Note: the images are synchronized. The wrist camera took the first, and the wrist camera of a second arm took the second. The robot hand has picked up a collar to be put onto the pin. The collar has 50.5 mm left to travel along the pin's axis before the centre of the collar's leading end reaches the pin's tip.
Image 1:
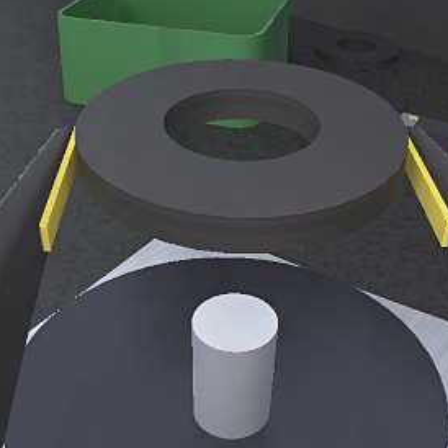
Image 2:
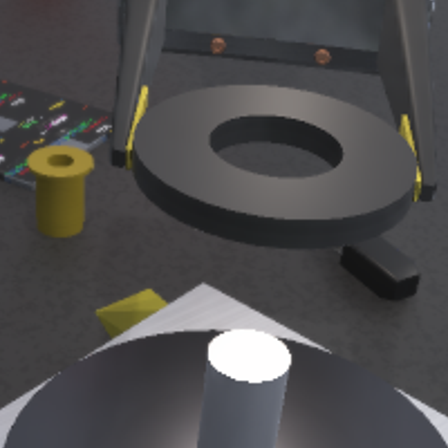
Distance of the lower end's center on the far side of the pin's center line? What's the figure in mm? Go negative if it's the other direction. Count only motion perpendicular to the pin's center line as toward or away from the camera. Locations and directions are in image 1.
-4.0
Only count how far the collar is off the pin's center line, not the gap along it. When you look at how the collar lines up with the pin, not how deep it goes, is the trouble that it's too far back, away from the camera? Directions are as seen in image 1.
No
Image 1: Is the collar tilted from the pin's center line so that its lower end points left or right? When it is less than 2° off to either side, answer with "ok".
ok
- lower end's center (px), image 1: (241, 153)
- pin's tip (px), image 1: (235, 321)
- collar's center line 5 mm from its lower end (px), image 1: (241, 132)
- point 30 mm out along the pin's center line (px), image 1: (238, 224)
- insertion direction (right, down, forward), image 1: [0.00, 0.92, 0.38]
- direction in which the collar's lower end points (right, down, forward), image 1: [-0.01, 0.92, 0.39]
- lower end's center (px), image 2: (273, 173)
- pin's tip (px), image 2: (249, 354)
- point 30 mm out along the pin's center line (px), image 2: (262, 256)
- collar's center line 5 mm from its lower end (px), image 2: (275, 154)
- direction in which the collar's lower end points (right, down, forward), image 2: [0.01, 0.77, 0.64]
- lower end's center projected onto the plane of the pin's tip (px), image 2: (250, 345)
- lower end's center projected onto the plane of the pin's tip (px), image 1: (234, 332)
